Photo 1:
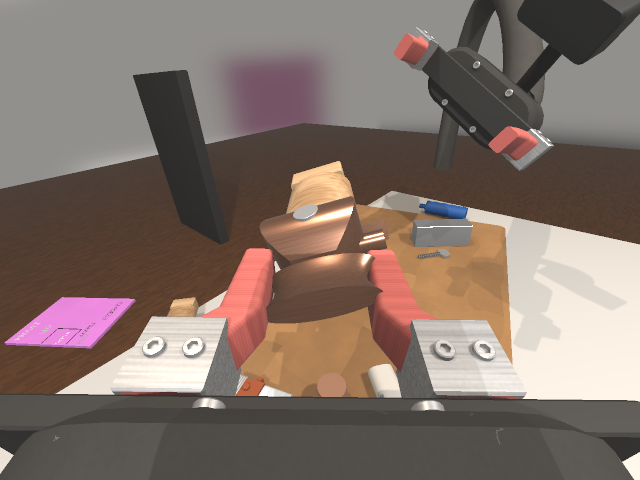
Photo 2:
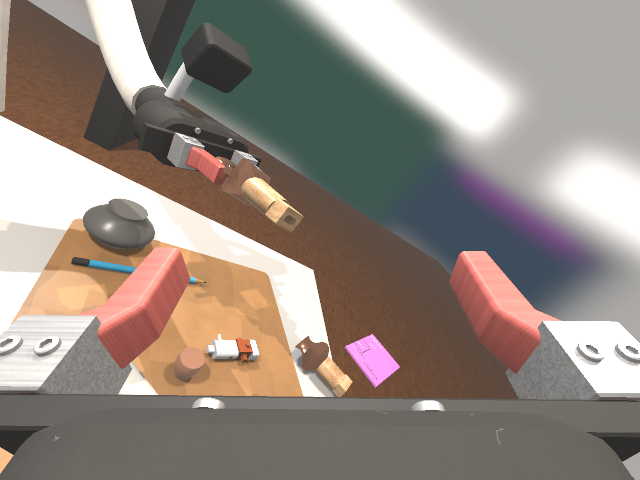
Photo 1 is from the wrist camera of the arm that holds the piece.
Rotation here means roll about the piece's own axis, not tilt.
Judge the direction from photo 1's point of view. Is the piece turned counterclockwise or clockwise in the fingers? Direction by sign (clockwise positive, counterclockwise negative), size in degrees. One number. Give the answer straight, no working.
-18

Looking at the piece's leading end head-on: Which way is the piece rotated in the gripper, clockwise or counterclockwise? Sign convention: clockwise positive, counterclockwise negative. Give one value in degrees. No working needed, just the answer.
18

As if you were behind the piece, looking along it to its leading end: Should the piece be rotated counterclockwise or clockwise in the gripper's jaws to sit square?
Clockwise

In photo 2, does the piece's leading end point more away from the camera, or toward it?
Toward
